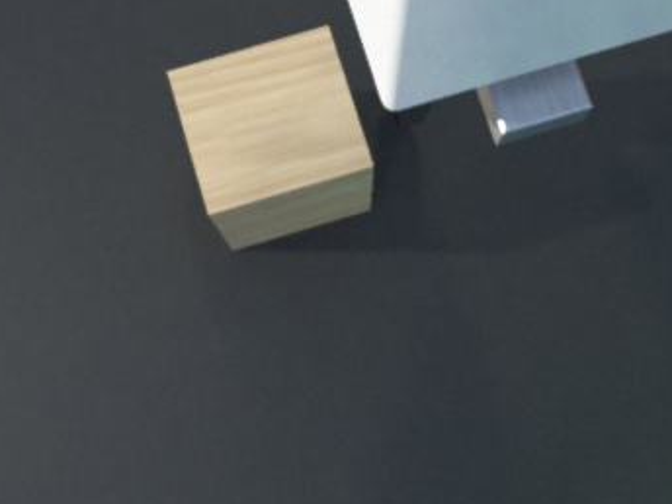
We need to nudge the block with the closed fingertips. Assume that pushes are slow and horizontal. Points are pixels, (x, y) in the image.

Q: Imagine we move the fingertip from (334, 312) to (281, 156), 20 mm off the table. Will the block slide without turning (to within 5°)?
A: Yes

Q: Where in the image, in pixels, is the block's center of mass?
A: (277, 146)

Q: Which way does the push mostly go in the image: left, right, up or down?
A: up
